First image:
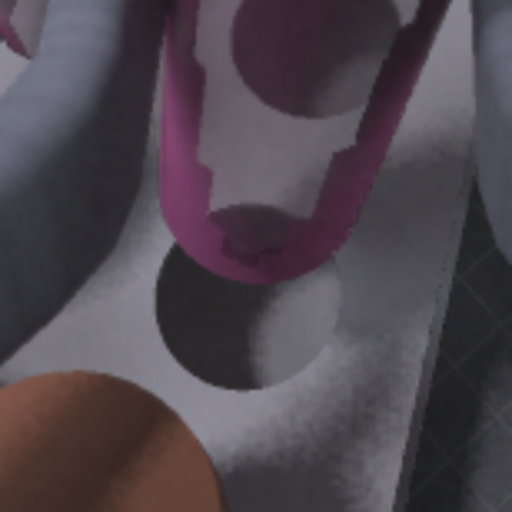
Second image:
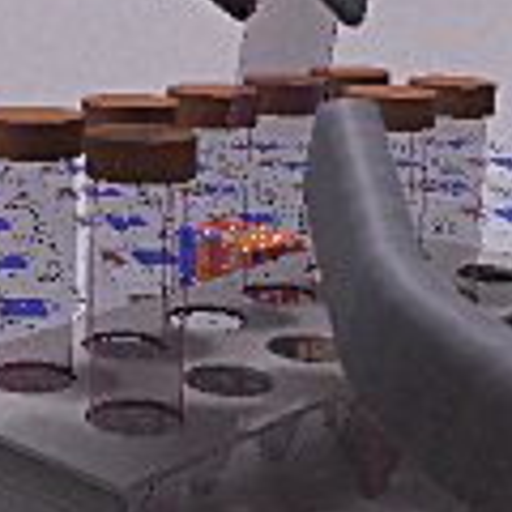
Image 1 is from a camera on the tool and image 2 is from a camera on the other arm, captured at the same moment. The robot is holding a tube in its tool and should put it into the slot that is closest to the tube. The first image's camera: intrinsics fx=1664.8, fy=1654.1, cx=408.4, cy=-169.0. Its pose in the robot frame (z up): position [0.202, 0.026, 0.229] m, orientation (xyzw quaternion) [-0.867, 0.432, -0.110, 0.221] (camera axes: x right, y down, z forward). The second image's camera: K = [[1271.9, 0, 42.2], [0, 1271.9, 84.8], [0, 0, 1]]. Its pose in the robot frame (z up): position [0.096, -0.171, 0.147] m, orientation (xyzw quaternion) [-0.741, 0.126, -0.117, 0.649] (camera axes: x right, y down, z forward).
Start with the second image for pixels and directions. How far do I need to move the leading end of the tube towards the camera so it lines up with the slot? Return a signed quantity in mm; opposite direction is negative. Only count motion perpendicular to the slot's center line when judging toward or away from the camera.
0.8

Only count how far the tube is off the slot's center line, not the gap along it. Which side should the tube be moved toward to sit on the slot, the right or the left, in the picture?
left

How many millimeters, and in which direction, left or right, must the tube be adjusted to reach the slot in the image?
2.4 mm, left

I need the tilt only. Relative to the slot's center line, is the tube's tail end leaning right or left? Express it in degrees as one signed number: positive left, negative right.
-8

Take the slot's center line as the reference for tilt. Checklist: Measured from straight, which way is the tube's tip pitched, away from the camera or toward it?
The tip is pitched 3° away from the camera.
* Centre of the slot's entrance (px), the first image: (247, 294)
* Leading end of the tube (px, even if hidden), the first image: (250, 230)
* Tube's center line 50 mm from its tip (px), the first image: (293, 41)
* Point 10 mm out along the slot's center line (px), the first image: (239, 271)
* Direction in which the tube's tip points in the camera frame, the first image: [-0.14, 0.48, 0.87]
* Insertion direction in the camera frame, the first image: [0.00, 0.48, 0.88]
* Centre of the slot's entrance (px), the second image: (229, 379)
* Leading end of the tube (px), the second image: (243, 291)
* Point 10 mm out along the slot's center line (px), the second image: (230, 335)
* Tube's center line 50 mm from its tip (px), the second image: (283, 65)
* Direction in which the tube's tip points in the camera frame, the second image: [-0.14, 0.97, 0.20]
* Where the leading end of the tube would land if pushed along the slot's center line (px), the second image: (240, 379)
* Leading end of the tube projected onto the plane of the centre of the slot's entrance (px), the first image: (265, 278)

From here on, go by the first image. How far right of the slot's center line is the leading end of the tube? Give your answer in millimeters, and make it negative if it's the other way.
1.8

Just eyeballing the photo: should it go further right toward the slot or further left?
It should go further left.
